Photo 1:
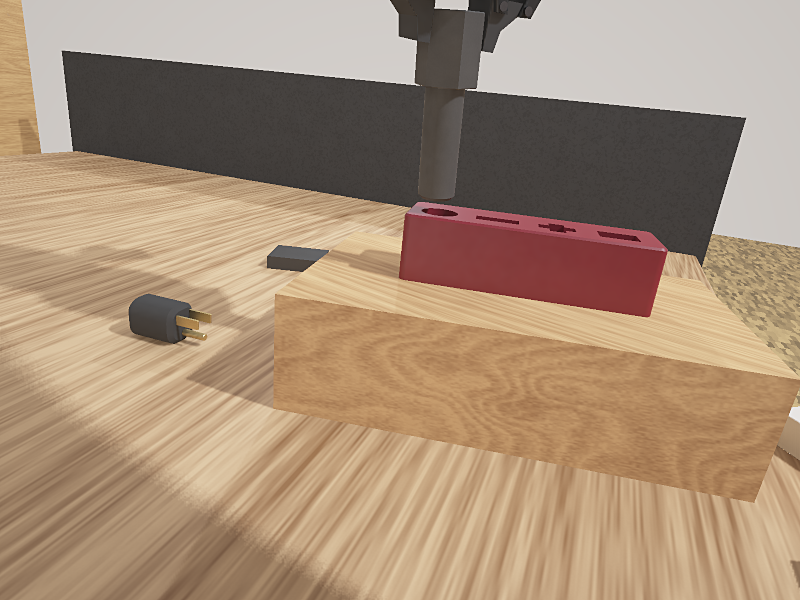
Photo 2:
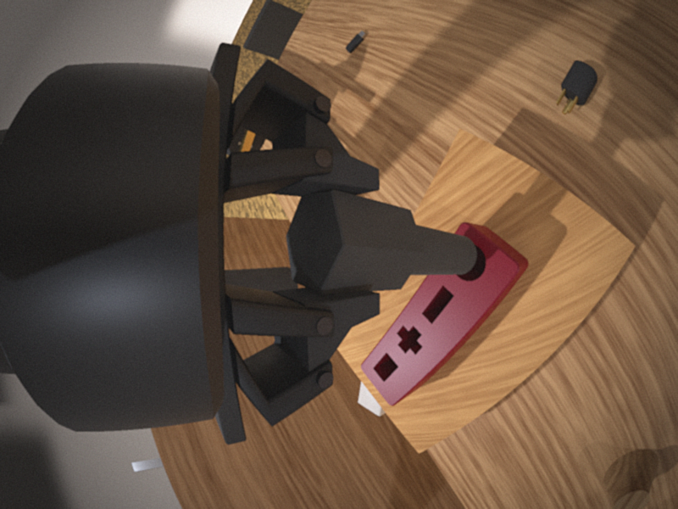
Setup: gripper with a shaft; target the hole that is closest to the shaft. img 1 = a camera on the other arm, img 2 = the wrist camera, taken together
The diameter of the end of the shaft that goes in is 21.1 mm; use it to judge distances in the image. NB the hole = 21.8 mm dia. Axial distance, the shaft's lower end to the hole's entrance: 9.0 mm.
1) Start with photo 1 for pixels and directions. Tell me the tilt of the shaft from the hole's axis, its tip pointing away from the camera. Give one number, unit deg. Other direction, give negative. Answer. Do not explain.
6
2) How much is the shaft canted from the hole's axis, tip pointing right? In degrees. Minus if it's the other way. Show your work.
Tip at (435, 197)
50 mm back along its center line: (443, 105)
If it were straight, that would be at (446, 105)
The difference has a component of 2.7 px left
At about 1.86 px/mm, that's 2.7 / 1.86 = 1.5 mm
Its rear end leans asin(1.5 / 50) = 2° that way, so its tip points right
Final answer: 2
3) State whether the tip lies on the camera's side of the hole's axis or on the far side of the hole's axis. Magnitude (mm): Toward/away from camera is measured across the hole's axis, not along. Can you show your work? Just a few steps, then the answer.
Photo 1: tip at (435, 197), hole at (439, 212)
Photo 2: tip at (460, 255), hole at (468, 262)
Let g be the gap along the axis, d the offset away from photo 1's camera, and s the offset to the right in photo 1
s ≈ -3.2 mm
In photo 1 it looks 8.2 mm out along the axis: 0.98 g + 0.19 d = 8.2
In photo 2 it looks 3.7 mm out along the axis: 0.35 g - 0.72 d + 0.59 s = 3.7
Solving: g = 9.0 mm, d = -3.4 mm
Final answer: Camera's side, 3.4 mm
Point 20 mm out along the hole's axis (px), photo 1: (443, 177)
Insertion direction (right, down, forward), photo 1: [-0.10, 0.93, 0.35]
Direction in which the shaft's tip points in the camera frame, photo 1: [-0.06, 0.89, 0.44]
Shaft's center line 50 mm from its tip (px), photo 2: (406, 249)
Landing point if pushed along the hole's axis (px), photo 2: (466, 254)
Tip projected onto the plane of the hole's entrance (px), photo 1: (434, 212)
